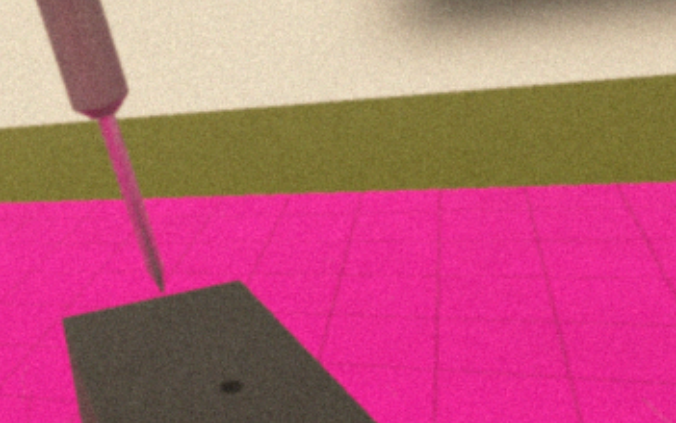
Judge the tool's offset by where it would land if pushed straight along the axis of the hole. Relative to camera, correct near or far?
Near
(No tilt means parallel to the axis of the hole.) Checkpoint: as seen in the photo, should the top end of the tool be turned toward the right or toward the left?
right
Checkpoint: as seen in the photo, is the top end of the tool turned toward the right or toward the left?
left
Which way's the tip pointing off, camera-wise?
Away from the camera.
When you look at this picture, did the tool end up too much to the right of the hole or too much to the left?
left
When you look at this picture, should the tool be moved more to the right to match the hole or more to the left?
right
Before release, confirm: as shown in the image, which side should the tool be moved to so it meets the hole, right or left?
Right
